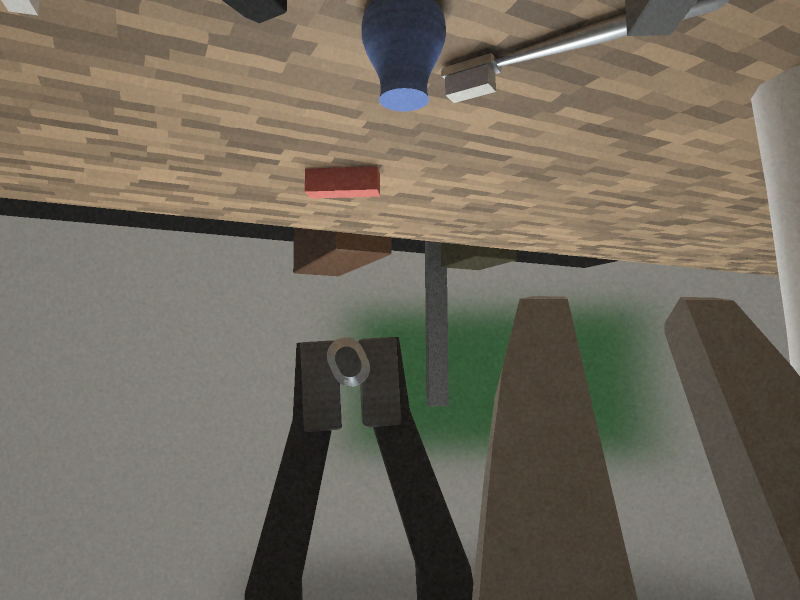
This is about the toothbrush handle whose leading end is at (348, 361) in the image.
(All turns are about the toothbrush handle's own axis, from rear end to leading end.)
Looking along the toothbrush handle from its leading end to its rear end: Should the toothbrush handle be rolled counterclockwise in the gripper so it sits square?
No
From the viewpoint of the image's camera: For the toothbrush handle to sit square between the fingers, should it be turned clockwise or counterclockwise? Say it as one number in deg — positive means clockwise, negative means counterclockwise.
22
